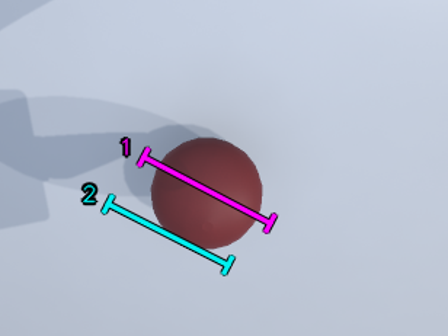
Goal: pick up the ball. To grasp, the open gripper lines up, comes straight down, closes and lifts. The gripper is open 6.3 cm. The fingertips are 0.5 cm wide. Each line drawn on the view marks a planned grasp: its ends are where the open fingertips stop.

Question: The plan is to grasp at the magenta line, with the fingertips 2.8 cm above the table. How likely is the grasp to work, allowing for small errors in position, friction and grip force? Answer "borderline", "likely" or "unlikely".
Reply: likely
